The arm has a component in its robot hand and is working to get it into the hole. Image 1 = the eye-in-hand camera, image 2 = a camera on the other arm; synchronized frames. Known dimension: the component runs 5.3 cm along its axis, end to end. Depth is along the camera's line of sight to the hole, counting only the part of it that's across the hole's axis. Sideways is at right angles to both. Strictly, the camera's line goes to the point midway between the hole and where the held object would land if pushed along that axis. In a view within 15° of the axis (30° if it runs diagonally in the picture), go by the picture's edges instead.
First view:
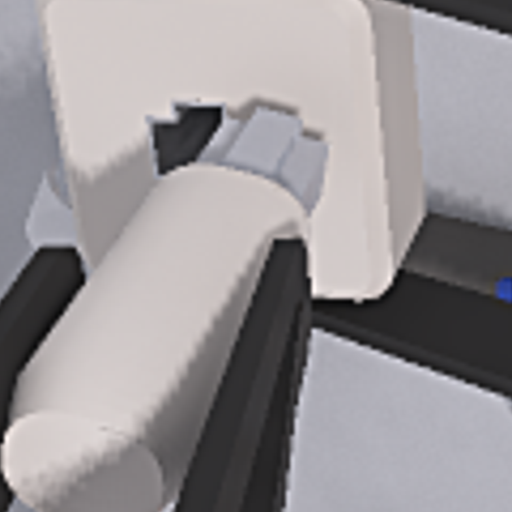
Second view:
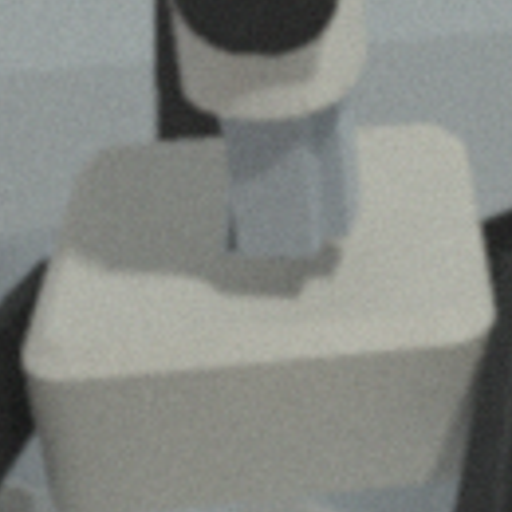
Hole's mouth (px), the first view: (204, 150)
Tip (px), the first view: (274, 155)
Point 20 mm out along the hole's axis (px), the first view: (131, 241)
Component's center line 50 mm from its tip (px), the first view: (96, 449)
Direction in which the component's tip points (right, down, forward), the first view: [0.13, -0.41, 0.90]
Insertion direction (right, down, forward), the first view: [0.18, -0.41, 0.89]
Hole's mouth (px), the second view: (267, 216)
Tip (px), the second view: (294, 220)
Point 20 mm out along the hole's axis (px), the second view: (246, 28)
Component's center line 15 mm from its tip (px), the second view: (278, 72)
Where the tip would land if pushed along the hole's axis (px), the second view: (299, 276)
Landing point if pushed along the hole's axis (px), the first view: (292, 130)
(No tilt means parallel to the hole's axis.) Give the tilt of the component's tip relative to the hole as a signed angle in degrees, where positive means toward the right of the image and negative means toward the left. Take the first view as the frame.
-2.3°
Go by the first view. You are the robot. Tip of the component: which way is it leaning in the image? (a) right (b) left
b
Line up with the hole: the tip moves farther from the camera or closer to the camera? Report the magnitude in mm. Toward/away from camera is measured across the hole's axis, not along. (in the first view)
Farther, 9 mm
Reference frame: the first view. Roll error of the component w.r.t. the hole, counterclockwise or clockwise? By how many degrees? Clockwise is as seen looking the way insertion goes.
Clockwise, 14.0 degrees
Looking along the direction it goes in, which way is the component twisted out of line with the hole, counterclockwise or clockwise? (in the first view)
It's twisted 14.0° clockwise out of line.
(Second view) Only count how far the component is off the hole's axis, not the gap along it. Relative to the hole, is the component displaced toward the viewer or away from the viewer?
Toward the viewer
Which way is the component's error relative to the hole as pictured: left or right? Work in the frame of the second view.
Right
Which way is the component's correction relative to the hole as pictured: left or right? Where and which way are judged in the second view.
Left
